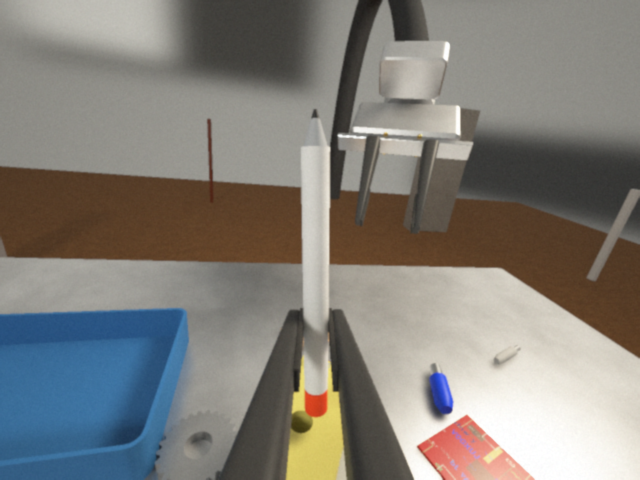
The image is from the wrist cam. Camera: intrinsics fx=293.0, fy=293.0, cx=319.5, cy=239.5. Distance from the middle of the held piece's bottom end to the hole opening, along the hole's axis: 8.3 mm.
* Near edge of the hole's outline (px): x=299, y=433

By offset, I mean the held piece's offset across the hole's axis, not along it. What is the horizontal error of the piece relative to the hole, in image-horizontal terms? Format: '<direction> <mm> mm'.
right 6.2 mm
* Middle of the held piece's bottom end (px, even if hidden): x=316, y=409
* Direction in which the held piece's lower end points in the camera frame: [0.00, 0.97, 0.25]
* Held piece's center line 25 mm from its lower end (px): x=316, y=362
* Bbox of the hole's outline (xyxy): [288, 410, 312, 433]
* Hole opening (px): x=300, y=421
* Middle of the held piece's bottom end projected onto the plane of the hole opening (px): x=314, y=422

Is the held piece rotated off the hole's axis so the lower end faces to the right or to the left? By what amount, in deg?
6° right

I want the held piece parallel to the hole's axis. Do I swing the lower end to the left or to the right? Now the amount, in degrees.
6° left

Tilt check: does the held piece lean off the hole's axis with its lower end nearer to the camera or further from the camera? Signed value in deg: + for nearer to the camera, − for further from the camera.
7

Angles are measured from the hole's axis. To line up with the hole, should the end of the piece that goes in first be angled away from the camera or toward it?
away
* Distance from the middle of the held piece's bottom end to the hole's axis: 6.2 mm
